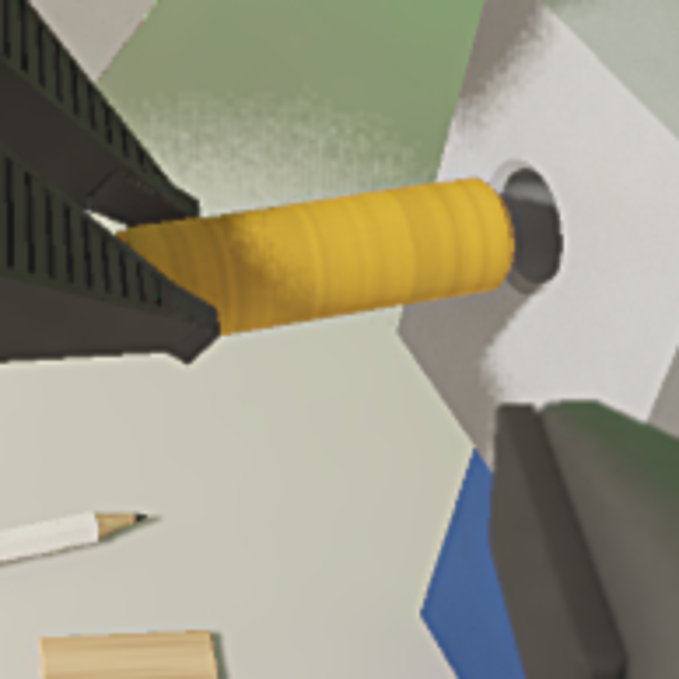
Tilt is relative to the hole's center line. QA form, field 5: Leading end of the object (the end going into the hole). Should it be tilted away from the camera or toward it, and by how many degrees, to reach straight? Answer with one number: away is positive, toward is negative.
5°
